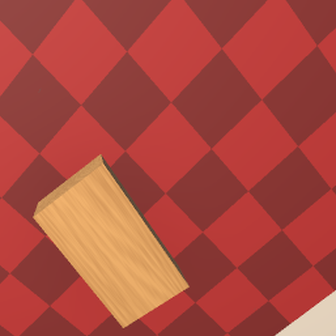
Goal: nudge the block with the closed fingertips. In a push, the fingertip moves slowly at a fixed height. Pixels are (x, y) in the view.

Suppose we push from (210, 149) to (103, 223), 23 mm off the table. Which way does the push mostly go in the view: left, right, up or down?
left

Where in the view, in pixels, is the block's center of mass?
(112, 243)

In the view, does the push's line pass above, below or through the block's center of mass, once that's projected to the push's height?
Above it

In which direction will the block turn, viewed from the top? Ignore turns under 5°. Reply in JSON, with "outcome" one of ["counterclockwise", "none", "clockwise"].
{"outcome": "counterclockwise"}
